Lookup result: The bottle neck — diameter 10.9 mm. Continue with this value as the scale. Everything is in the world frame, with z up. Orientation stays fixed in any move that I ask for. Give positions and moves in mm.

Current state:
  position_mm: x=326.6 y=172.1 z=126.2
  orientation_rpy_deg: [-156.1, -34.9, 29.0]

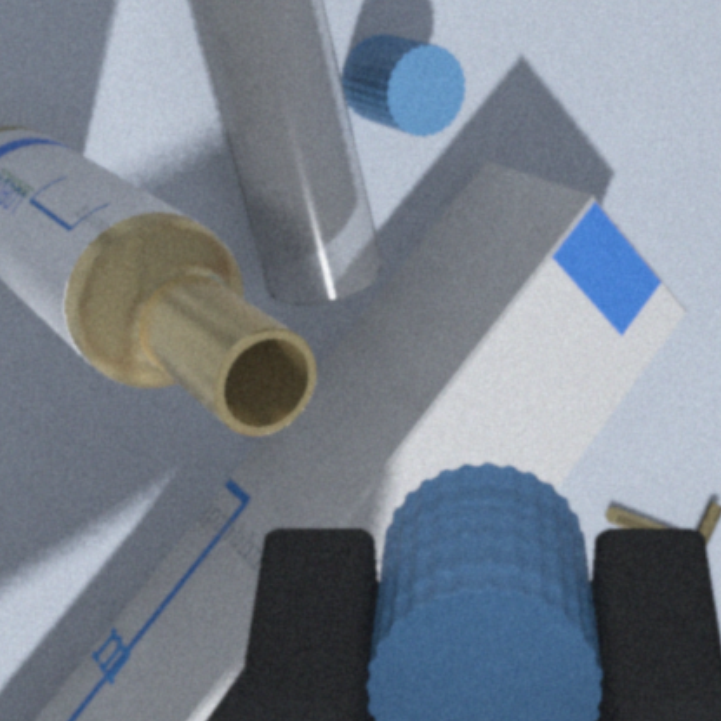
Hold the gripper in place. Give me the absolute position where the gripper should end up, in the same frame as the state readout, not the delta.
x=326.6 y=172.1 z=126.2
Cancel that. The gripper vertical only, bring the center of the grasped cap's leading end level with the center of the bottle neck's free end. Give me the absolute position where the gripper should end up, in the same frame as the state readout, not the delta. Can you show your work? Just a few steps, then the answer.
Now at x=326.6 y=172.1 z=126.2
Move by x=0.0 y=0.0 z=-33.5
x: 326.6 + 0.0 = 326.6
y: 172.1 + 0.0 = 172.1
z: 126.2 - 33.5 = 92.7
So: x=326.6 y=172.1 z=92.7
